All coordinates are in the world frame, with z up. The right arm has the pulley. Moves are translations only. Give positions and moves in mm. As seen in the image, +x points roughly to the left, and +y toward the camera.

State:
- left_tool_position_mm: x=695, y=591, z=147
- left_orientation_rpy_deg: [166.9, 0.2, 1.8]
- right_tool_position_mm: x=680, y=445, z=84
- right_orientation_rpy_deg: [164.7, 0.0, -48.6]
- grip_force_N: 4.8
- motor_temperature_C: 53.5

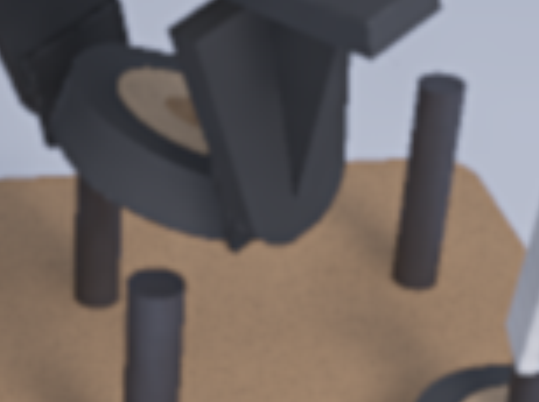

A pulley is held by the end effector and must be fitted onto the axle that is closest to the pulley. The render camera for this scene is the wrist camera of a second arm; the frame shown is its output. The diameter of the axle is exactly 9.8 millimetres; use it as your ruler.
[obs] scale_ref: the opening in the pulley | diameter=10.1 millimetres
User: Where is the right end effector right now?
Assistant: x=680, y=445, z=84
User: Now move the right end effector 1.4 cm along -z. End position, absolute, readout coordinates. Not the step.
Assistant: x=680, y=445, z=70
